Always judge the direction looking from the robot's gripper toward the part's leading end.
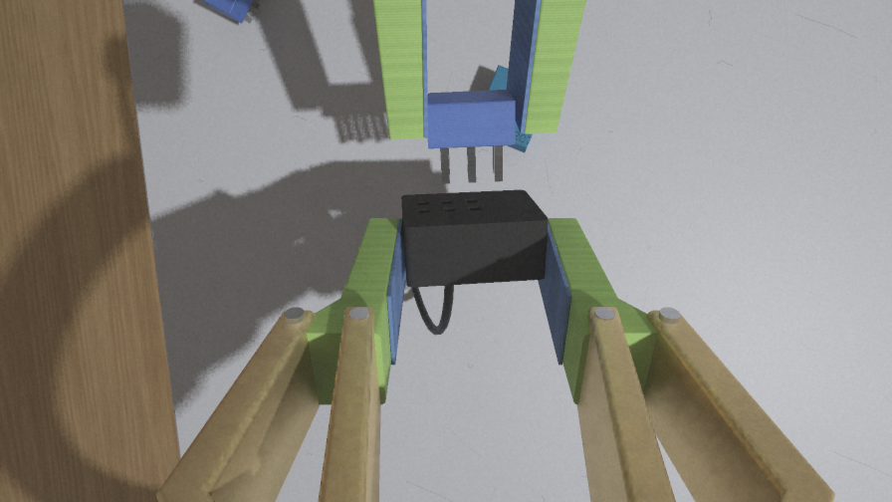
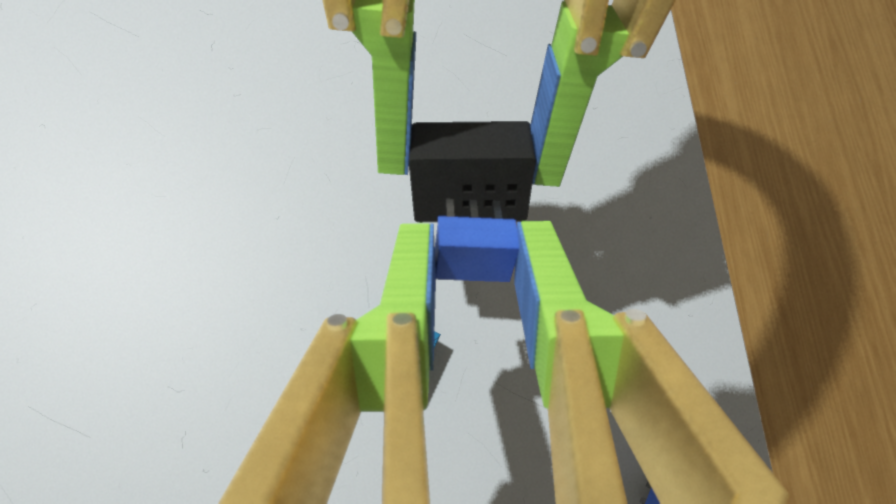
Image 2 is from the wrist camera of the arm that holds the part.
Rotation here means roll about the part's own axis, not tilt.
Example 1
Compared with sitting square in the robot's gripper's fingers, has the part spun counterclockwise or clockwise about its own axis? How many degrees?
Clockwise, 7°
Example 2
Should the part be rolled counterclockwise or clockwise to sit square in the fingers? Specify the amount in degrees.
Counterclockwise, 7°
